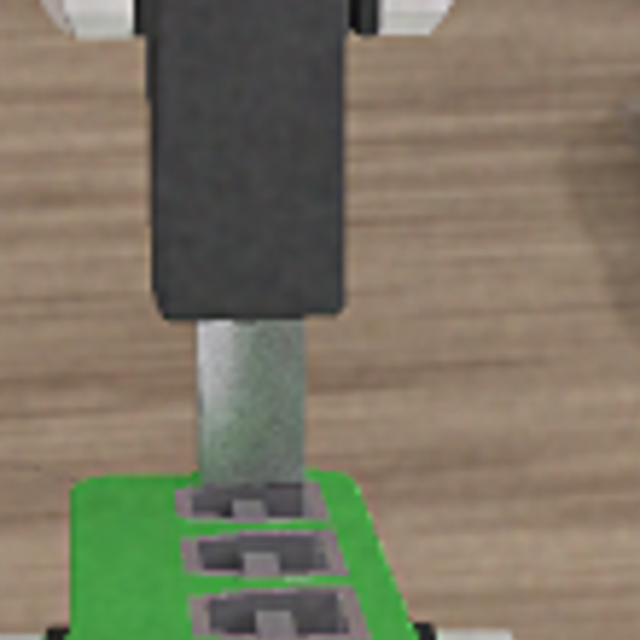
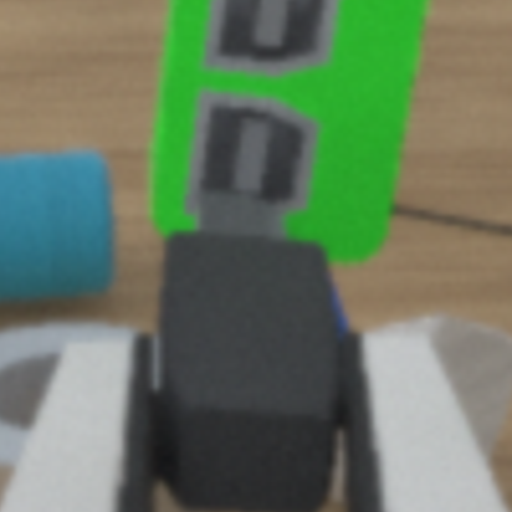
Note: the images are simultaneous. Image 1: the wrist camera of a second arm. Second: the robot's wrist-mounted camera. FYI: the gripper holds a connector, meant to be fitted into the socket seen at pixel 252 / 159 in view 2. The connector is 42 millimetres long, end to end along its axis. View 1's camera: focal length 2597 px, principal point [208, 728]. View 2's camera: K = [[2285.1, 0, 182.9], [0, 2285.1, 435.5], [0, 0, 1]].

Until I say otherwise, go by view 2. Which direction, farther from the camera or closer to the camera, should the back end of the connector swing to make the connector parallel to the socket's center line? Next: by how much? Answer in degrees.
0.0°
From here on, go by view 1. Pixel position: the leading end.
[249, 473]
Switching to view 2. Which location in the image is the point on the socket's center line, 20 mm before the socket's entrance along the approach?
[261, 248]
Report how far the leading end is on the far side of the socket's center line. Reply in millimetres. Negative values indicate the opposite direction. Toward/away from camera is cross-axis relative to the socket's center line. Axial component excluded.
7
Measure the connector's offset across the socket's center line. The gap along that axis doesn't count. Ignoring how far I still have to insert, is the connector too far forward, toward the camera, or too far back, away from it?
It's too far back.
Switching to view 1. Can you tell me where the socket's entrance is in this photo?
[249, 501]
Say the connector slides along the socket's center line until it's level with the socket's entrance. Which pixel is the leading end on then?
[249, 475]
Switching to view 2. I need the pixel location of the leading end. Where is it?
[236, 237]
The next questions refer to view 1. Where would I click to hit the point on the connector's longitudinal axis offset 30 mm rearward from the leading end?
[244, 41]
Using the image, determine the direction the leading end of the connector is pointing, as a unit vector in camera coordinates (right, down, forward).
[0.02, 0.94, 0.34]
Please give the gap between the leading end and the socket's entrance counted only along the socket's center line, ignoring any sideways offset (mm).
0 mm
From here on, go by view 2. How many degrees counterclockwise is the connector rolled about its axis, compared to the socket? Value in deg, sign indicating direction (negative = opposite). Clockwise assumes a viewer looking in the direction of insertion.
1.9
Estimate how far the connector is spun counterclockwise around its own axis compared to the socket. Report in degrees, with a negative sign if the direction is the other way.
1.9
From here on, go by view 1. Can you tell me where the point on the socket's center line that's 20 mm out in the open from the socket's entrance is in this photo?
[246, 209]
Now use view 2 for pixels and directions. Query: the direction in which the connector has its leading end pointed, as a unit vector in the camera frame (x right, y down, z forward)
[-0.01, -0.44, 0.90]
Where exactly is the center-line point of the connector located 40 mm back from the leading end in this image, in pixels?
[252, 449]
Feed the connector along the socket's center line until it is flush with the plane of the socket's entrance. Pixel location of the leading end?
[236, 236]
